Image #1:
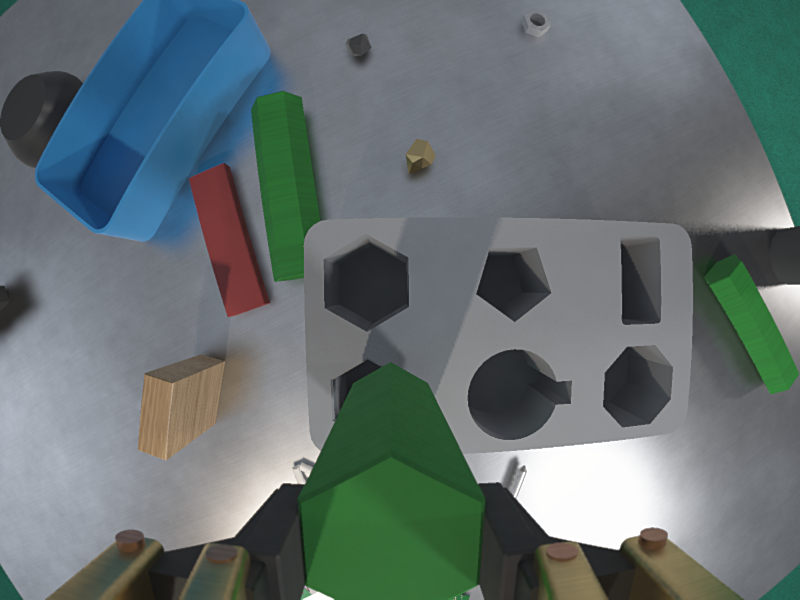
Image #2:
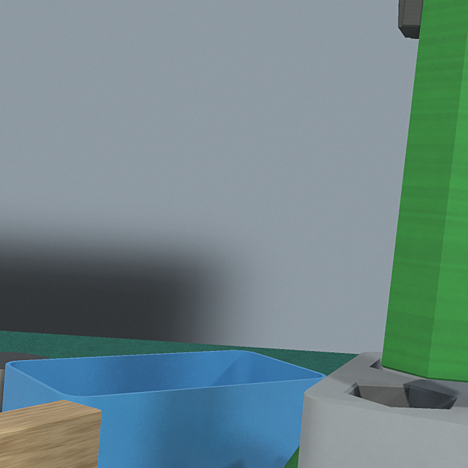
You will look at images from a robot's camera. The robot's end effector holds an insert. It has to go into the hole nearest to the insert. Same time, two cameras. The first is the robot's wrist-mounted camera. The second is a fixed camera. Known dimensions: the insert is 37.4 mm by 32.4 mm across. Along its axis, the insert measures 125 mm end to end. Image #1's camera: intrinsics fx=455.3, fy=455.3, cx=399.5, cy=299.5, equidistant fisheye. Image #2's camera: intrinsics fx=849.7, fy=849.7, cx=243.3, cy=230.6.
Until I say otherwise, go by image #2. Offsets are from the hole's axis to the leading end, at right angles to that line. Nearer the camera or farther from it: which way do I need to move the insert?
Farther from it.

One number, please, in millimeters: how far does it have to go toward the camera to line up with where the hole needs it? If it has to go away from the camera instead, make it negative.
-0.9 mm

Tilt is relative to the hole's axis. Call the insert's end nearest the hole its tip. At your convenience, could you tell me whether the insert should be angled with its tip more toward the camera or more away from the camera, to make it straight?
Away

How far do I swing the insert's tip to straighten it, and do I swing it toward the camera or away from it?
2°, away from the camera

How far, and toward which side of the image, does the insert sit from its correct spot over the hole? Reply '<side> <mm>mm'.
right 10.3mm

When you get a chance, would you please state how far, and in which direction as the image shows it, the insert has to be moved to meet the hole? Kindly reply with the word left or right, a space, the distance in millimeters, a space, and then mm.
left 10.3 mm
